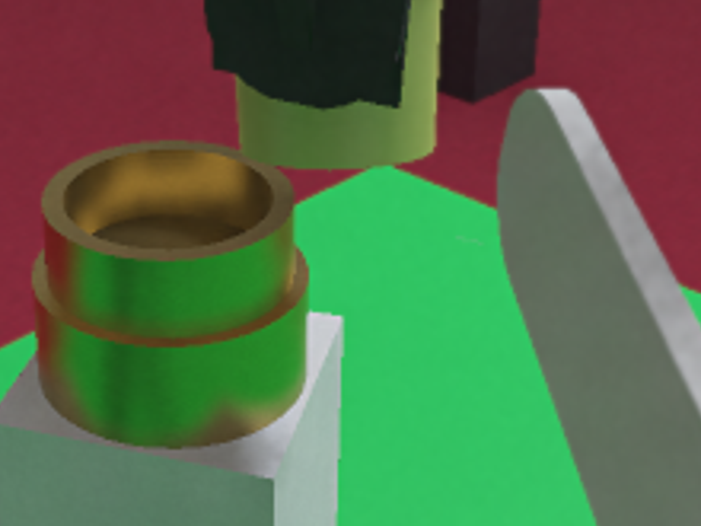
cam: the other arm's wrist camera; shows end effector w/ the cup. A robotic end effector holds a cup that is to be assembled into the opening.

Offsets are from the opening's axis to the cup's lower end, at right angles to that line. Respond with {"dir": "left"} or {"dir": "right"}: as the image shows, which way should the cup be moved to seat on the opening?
{"dir": "left"}

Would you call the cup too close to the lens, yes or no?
Yes

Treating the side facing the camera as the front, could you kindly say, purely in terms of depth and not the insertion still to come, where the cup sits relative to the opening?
In front of it

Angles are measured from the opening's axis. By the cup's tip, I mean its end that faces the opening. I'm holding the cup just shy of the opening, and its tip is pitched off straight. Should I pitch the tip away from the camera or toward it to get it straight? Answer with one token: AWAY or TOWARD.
AWAY
